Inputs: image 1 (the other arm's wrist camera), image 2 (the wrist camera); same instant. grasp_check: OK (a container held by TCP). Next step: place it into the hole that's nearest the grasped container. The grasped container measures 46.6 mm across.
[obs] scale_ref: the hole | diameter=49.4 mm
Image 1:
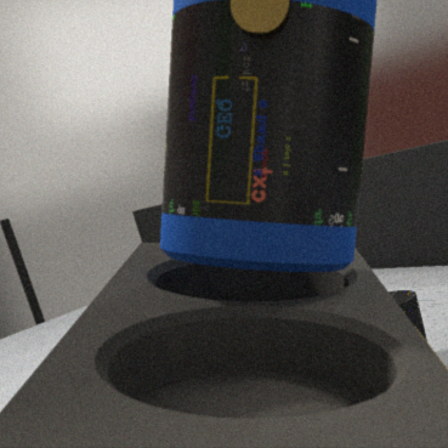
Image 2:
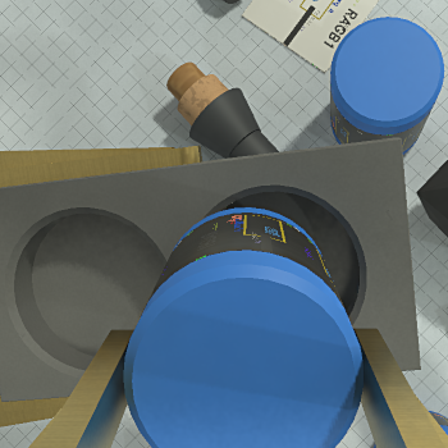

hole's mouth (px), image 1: (251, 272)
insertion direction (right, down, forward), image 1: [0.00, 0.97, 0.26]
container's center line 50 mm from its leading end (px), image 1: (271, 48)
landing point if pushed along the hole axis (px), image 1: (256, 279)
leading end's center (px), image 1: (256, 261)
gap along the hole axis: 0.47 cm
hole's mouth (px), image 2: (274, 277)

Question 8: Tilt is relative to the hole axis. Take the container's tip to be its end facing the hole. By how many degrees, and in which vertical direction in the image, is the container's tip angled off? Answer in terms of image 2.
3° up

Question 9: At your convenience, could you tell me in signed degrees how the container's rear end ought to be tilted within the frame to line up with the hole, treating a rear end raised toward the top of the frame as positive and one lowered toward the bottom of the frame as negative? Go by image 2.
+3°

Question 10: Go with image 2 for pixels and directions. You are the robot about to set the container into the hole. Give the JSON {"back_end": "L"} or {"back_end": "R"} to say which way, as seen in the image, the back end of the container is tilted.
{"back_end": "R"}

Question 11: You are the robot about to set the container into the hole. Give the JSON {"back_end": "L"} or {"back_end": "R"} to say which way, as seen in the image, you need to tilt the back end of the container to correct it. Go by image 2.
{"back_end": "L"}
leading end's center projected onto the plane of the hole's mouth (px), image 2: (248, 283)
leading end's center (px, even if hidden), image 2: (246, 287)

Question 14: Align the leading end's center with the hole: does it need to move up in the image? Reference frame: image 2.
yes

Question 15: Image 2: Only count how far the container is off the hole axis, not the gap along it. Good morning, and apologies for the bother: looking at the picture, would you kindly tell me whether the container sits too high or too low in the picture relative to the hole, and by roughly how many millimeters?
Too low, by 2.0 mm
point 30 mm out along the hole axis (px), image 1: (251, 153)

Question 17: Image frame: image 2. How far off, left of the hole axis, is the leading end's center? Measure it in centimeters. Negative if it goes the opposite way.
0.74

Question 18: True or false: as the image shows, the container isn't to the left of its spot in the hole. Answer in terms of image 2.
False

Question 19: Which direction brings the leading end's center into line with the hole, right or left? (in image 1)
left

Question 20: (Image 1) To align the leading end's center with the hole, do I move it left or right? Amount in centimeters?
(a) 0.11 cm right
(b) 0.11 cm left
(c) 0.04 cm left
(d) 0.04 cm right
b
